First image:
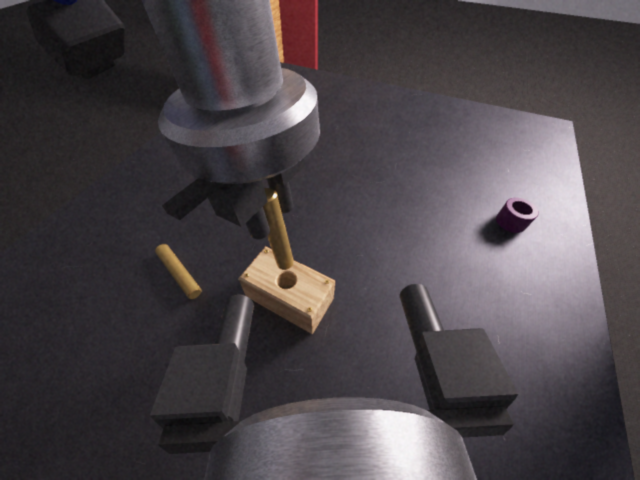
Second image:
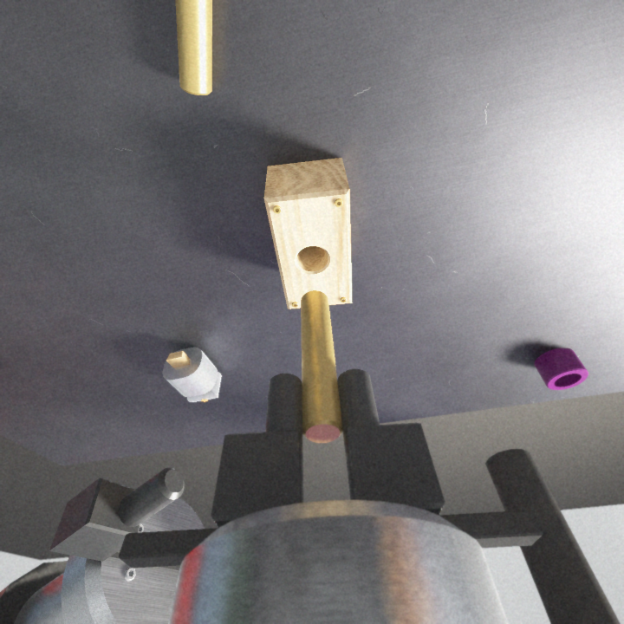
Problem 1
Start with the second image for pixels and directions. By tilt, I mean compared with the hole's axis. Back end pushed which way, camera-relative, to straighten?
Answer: Away from the camera.

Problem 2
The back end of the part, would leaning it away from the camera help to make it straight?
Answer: Yes

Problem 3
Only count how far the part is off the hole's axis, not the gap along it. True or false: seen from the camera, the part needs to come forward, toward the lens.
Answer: True
